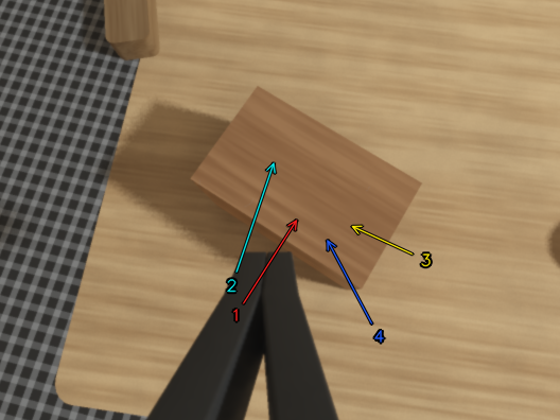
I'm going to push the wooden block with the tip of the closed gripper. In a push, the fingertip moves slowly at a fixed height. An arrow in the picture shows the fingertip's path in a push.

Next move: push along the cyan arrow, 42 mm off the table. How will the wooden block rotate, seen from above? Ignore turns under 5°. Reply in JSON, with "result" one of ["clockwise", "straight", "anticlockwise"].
{"result": "clockwise"}
